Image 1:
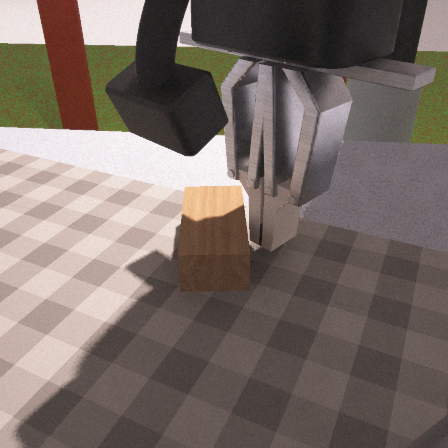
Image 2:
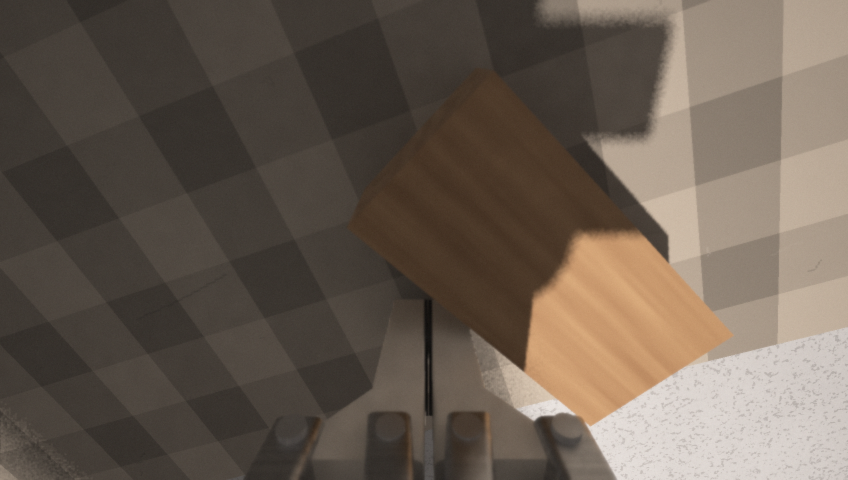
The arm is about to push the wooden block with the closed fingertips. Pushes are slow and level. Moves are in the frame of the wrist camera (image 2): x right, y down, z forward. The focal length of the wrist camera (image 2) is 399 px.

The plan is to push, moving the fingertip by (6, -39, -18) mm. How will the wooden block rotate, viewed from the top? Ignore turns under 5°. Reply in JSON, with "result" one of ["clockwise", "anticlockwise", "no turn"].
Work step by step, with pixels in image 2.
The push goes from (428, 338) to (456, 172).
In image 2, it goes mostly up.
The center of mass is at (536, 257). Projected to the push's height, it's at (532, 250).
The push's line passes left of the center of mass.
Pushing up, left of the center of mass, turns it clockwise.
Answer: {"result": "clockwise"}

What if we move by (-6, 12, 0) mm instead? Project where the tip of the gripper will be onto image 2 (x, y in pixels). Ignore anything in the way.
(405, 384)

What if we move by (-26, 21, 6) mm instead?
(332, 408)
